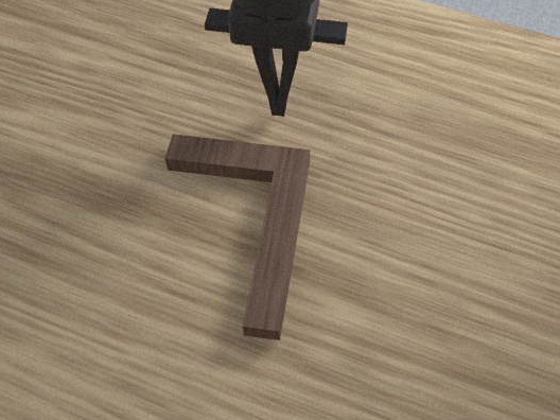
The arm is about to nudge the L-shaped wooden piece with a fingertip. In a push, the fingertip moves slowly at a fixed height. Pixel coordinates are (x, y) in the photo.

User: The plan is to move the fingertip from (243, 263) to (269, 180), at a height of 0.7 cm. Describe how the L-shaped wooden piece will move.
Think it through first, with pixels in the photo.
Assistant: In the photo, it goes mostly up.
The center of mass is at (258, 207).
The push's line passes through the center of mass.
Pushing up, through the center of mass, slides it with almost no turn.
Answer: It slides along with almost no turn.
